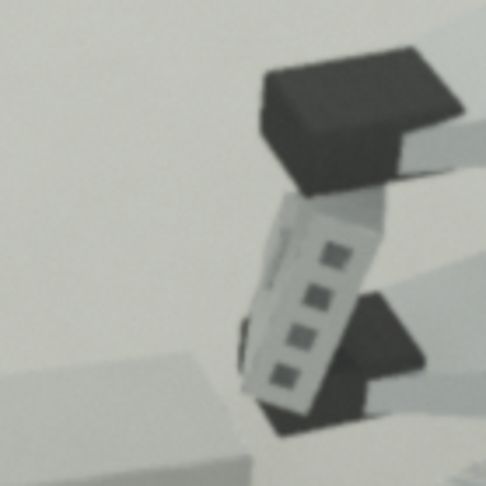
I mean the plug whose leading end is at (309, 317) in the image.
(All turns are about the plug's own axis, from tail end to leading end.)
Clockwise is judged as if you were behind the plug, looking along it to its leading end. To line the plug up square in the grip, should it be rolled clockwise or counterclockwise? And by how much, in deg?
13.7 deg clockwise
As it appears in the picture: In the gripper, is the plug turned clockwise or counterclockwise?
clockwise
